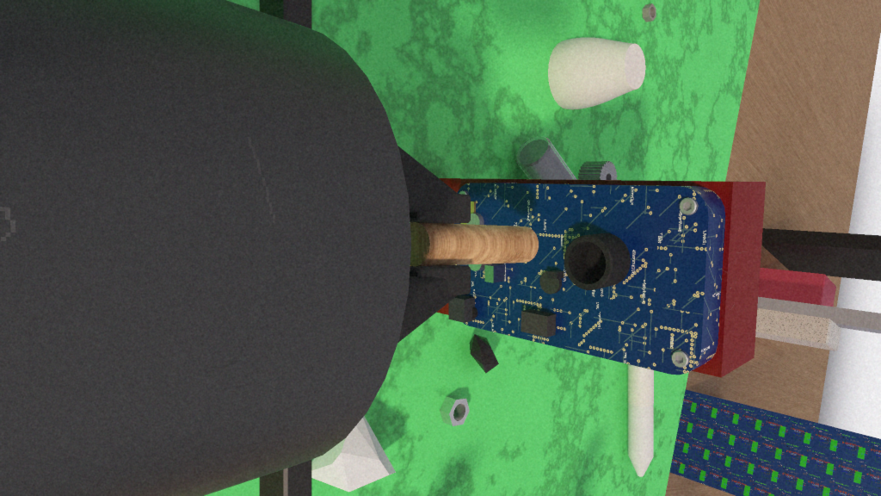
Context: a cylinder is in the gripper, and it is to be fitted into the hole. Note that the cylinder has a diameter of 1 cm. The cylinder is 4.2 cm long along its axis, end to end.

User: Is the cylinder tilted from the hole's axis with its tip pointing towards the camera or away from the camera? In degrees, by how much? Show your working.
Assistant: Tip at (523, 244)
30 mm back along its center line: (450, 244)
If it were straight, that would be at (447, 253)
The difference has a component of 3.6 px towards the camera
At about 2.97 px/mm, that's 3.6 / 2.97 = 1.2 mm
Its back end leans asin(1.2 / 30) = 2° that way, so its tip points away from the camera
Answer: away, 2°
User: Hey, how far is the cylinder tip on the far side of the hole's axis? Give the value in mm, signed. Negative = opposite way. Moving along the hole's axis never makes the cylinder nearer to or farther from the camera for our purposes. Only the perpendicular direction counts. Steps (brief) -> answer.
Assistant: Tip at (523, 244), hole at (586, 262)
Gap along the axis ≈ 24.2 mm
Pushed straight in, it lands at (571, 238)
Its miss has a component of 10.9 px away from the camera
Scale that way ≈ 2.86 px/mm
Offset = 10.9 / 2.86 = 3.8 mm
Answer: 3.8
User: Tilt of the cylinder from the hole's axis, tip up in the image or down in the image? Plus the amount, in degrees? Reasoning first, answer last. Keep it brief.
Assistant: Tip at (523, 244)
30 mm back along its center line: (450, 244)
If it were straight, that would be at (447, 253)
The difference has a component of 8.5 px up in the image
At about 4.16 px/mm, that's 8.5 / 4.16 = 2.0 mm
Its back end leans asin(2.0 / 30) = 4° that way, so its tip points down in the image
Answer: down, 4°
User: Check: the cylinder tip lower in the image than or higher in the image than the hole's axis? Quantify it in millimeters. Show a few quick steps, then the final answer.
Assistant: Tip at (523, 244), hole at (586, 262)
Gap along the axis ≈ 24.2 mm
Pushed straight in, it lands at (571, 238)
Its miss has a component of 26.0 px up in the image
Scale that way ≈ 3.32 px/mm
Offset = 26.0 / 3.32 = 7.8 mm
Answer: higher, 7.8 mm
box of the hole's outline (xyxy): [568, 241, 605, 284]
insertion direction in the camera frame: [0.70, -0.07, 0.71]
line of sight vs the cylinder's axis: 36°
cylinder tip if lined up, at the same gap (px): (538, 271)
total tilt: 5°
